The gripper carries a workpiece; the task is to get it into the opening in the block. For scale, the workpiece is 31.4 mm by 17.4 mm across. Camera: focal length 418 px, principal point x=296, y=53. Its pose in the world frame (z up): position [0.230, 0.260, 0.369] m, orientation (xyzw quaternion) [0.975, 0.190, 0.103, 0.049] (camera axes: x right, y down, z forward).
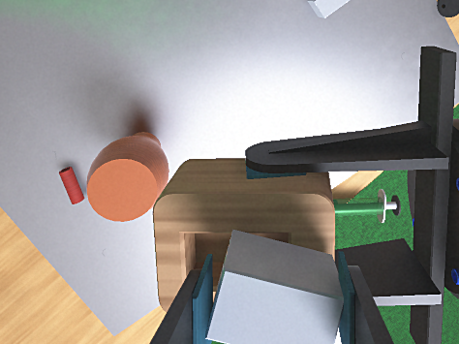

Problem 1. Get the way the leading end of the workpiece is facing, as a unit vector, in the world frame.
[0.18, -0.12, -0.98]
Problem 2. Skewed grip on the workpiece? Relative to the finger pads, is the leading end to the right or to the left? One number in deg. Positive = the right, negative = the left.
-2
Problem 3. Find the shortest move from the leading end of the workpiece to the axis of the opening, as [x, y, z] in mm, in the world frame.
[-11.3, -4.3, -2.4]
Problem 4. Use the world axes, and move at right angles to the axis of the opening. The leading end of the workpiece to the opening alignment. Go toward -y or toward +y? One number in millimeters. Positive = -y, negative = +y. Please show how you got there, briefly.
Move to the right ≈ -12.2 mm, along [0.96, 0.22, 0.19]
Move further from the camera ≈ 1.6 mm, along [0.24, -0.97, -0.05]
y: -12.2 × 0.22 + 1.6 × -0.97 = -4.2 mm
So: 4.2
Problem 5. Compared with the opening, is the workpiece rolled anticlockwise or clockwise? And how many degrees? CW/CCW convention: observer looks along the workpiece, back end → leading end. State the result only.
clockwise, 16°
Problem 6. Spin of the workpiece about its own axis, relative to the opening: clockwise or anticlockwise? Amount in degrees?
clockwise, 16°
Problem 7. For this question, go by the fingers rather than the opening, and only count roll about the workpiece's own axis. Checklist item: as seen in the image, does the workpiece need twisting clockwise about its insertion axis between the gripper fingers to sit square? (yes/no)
No
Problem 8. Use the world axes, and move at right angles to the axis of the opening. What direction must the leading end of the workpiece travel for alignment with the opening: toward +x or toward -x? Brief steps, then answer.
Move to the right ≈ -12.2 mm, along [0.96, 0.22, 0.19]
Move further from the camera ≈ 1.6 mm, along [0.24, -0.97, -0.05]
x: -12.2 × 0.96 + 1.6 × 0.24 = -11.3 mm
So: -x
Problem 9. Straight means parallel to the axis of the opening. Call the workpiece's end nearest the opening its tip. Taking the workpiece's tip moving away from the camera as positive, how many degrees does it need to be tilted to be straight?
-12°
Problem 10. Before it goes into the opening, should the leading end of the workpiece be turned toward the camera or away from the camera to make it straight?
toward
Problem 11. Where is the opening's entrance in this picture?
x=236, y=262
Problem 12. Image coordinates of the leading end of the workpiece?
x=275, y=269
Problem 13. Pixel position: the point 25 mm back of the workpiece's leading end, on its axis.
x=276, y=317
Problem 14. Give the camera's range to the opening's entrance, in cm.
14.7 cm
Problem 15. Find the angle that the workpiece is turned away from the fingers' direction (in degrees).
4°
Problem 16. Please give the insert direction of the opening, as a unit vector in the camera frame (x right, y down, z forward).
[0.01, -0.16, 0.99]
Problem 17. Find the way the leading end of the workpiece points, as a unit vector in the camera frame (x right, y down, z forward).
[-0.06, 0.04, 1.00]
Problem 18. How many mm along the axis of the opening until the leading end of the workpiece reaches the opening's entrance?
2.6 mm
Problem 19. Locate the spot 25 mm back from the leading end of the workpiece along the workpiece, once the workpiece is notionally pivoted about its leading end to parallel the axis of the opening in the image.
x=268, y=337
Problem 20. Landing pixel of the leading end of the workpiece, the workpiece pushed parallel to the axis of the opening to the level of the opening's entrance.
x=275, y=263
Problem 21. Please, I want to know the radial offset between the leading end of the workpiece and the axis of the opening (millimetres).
12.3 mm
